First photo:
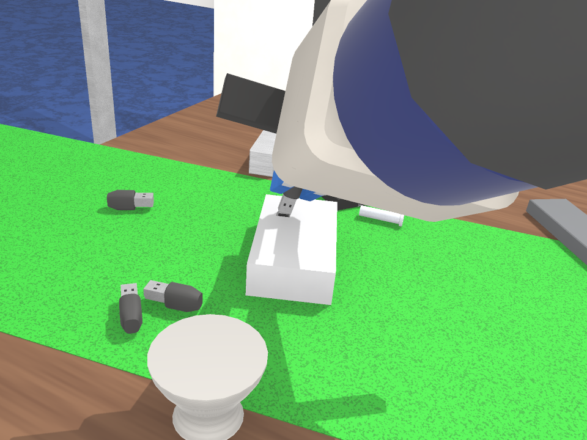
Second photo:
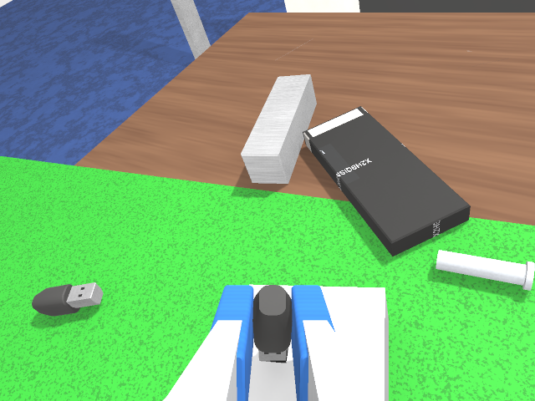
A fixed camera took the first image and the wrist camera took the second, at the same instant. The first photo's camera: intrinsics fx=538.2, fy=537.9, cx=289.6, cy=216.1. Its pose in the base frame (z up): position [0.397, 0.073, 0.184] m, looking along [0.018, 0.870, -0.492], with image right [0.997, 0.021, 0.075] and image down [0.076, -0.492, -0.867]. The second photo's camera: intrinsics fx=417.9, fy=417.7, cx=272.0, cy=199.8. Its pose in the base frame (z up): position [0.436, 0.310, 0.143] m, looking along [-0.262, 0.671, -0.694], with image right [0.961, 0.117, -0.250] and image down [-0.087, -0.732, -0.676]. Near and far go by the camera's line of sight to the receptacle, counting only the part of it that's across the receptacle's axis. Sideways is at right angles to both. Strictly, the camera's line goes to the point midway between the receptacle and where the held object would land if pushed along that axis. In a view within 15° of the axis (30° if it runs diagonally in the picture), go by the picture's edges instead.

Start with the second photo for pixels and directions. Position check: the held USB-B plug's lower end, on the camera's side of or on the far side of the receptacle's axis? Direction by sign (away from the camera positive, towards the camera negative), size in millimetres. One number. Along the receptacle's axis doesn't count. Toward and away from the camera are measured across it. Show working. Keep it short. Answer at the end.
The second photo: leading end at (272, 349), receptacle at (275, 349)
The first photo: leading end at (284, 210), receptacle at (283, 213)
Let g be the gap along the axis, d the offset away from the second photo's camera, and s the offset to the right in the second photo
s ≈ -0.6 mm
In the second photo it looks 0.5 mm out along the axis: 0.47 g + 0.88 d = 0.5
In the first photo it looks 2.1 mm out along the axis: 0.87 g + 0.4 d + 0.28 s = 2.1
Solving: g = 3.1 mm, d = -1.1 mm
=> -1.1
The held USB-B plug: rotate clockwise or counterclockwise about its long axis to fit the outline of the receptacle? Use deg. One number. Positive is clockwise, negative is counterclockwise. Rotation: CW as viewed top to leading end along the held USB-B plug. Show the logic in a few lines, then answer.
Across its leading end, its midline runs from (259, 349) to (285, 349)
Matched to the receptacle, that would run from (259, 346) to (285, 351)
So it's rolled about 11° counterclockwise
=> +11
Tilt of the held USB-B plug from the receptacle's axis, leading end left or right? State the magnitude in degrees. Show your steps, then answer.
Leading end at (272, 349)
20 mm back along its center line: (272, 317)
If it were straight, that would be at (254, 317)
The difference has a component of 15.8 px right
At about 3.74 px/mm, that's 15.8 / 3.74 = 4.2 mm
Its top leans asin(4.2 / 20) = 12° that way, so its leading end points left
=> Left, 12°
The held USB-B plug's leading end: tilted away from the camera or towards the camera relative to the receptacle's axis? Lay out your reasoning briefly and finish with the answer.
Leading end at (272, 349)
20 mm back along its center line: (272, 317)
If it were straight, that would be at (254, 317)
The difference has a component of 8.7 px towards the camera
At about 3.2 px/mm, that's 8.7 / 3.2 = 2.7 mm
Its top leans asin(2.7 / 20) = 8° that way, so its leading end points away from the camera
=> Away
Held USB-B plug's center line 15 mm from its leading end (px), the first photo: (291, 189)
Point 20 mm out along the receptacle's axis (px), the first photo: (285, 184)
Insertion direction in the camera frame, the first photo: [-0.07, 0.87, 0.49]
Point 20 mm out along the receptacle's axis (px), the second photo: (257, 319)
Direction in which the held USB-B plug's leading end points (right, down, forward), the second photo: [0.00, 0.68, 0.73]
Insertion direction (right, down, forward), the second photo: [0.25, 0.68, 0.69]
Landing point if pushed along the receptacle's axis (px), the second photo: (274, 353)
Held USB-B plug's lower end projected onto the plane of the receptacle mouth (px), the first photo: (283, 214)
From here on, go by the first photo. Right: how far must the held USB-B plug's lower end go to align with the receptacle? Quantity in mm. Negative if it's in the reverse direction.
-0.1
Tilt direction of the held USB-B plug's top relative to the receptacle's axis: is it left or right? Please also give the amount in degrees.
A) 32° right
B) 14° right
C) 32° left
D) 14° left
B
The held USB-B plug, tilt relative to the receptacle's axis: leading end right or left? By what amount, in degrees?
Left, 14°
